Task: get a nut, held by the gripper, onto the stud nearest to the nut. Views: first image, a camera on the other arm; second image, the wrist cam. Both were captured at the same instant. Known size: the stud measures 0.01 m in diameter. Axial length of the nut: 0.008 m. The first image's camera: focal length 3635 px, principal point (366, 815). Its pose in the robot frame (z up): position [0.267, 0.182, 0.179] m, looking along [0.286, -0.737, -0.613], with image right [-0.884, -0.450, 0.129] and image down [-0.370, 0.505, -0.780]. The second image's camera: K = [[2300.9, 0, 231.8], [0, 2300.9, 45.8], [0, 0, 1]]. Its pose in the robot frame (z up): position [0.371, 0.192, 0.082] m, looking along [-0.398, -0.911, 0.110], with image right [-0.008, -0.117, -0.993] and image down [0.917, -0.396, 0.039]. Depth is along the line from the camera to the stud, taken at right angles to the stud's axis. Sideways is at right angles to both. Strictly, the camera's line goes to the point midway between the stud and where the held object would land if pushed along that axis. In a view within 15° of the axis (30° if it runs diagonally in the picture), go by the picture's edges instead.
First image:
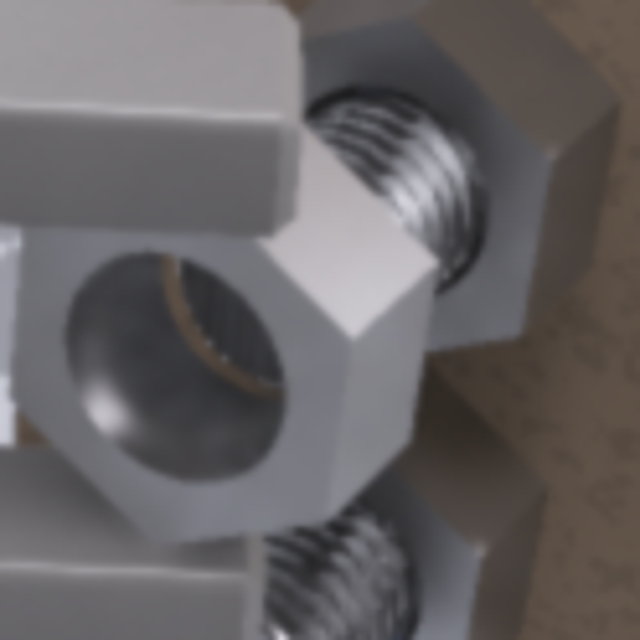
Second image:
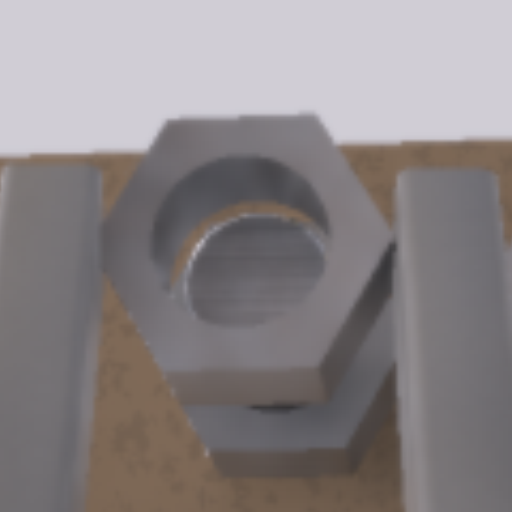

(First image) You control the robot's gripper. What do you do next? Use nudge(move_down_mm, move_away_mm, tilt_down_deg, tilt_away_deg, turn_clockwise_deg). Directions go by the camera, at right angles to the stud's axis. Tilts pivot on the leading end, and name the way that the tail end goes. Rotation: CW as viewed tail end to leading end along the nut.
nudge(0.1, 0.1, 0, 0, 0)
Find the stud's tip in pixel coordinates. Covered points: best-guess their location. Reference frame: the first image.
(269, 292)
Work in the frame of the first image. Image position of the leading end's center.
(267, 290)
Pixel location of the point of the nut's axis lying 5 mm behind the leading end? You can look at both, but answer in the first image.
(213, 336)
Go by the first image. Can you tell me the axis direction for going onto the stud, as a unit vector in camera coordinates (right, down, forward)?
[0.45, -0.51, 0.74]
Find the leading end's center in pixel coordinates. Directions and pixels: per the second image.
(255, 282)
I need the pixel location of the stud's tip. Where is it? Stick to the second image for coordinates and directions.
(258, 282)
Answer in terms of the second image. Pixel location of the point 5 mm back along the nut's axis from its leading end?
(247, 257)
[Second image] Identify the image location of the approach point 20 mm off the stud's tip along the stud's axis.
(220, 174)
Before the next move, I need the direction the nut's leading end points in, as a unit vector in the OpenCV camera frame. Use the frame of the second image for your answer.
[0.12, 0.40, 0.91]
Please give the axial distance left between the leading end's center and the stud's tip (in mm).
0
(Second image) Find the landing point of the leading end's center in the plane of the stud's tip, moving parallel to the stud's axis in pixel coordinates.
(256, 283)
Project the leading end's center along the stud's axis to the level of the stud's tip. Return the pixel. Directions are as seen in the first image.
(269, 289)
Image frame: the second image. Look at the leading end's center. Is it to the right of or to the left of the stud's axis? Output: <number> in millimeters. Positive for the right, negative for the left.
0
